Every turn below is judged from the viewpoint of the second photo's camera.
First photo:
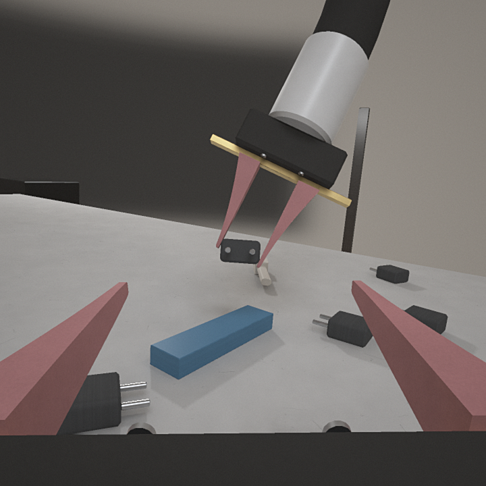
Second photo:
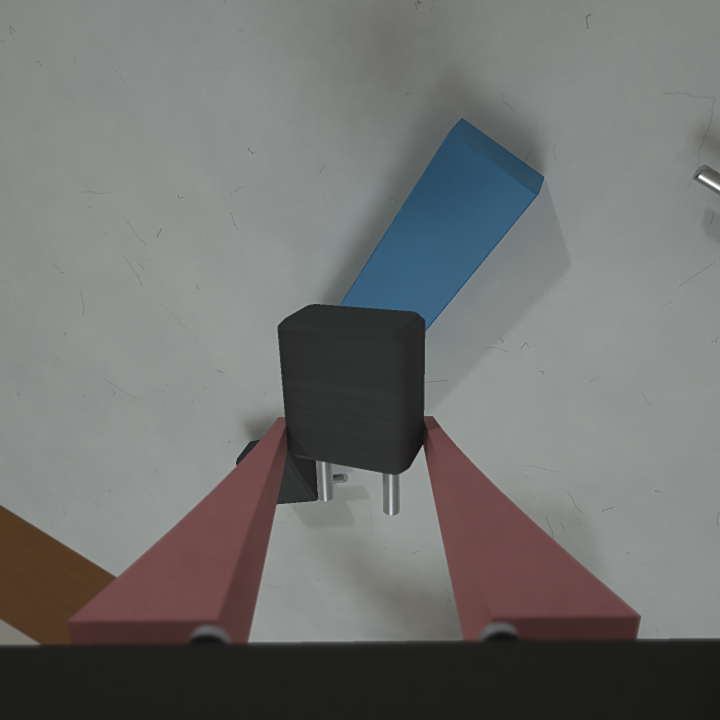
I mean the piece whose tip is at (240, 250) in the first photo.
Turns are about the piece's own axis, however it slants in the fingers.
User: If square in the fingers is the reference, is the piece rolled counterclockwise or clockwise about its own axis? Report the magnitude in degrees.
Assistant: 22° clockwise
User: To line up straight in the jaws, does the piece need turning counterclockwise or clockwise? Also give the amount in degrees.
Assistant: 22° counterclockwise
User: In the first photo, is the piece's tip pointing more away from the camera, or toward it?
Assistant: Toward
